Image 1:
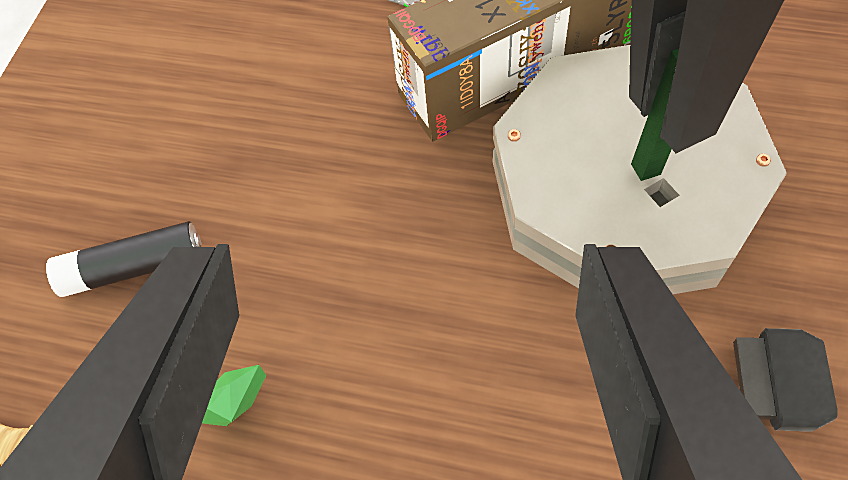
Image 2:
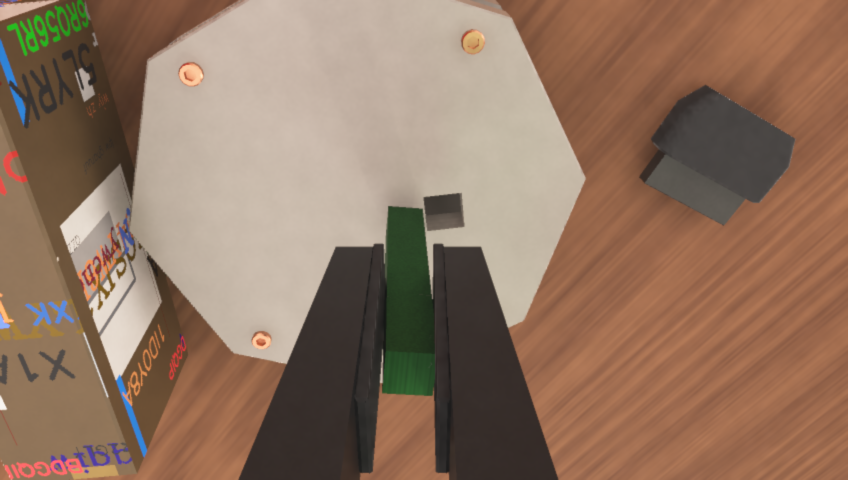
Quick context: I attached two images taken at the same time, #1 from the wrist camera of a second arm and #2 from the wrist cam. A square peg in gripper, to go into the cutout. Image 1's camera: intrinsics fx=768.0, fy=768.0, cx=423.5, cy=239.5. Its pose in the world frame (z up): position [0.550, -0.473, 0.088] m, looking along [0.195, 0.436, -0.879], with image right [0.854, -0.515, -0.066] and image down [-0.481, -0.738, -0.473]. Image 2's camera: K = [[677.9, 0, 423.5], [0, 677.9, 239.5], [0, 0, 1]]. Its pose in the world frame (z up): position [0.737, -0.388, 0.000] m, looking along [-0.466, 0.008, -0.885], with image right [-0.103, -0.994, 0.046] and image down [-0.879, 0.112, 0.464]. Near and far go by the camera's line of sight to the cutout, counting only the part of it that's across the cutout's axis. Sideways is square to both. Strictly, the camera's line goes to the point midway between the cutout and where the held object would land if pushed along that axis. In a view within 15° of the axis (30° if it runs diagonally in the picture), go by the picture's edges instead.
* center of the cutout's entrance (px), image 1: [661, 192]
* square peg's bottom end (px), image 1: [645, 169]
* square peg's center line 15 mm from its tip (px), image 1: [656, 141]
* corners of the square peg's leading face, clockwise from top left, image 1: [630, 164], [650, 157], [661, 174], [641, 181]
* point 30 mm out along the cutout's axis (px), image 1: [682, 138]
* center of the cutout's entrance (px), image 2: [444, 212]
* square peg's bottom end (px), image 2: [404, 223]
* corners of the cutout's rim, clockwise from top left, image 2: [423, 197], [461, 192], [464, 227], [427, 231]
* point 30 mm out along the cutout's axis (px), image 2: [456, 285]
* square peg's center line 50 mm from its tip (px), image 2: [409, 361]
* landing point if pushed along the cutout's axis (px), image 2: [403, 217]
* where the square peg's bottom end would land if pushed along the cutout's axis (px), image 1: [644, 173]
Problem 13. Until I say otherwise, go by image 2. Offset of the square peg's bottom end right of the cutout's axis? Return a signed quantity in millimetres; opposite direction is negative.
-8.8
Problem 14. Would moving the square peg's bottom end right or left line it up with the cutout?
right
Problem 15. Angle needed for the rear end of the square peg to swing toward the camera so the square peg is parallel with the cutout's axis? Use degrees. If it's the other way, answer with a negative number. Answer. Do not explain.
-3
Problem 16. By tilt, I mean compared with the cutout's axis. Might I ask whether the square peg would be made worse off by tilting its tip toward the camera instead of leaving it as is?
No
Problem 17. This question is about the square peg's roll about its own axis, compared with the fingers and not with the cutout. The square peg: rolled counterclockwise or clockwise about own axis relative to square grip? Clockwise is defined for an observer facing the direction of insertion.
clockwise
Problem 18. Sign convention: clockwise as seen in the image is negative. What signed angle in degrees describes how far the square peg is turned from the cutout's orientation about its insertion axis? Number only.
-12
